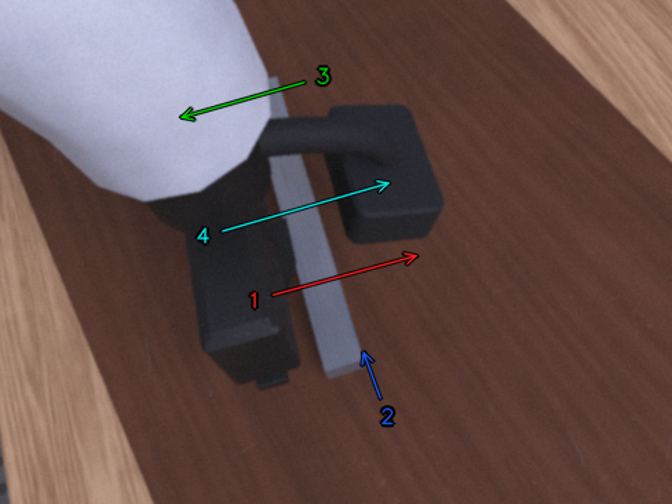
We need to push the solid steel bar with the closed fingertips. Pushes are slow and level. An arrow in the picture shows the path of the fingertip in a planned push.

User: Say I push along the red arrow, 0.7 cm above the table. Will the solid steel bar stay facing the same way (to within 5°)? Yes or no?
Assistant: No
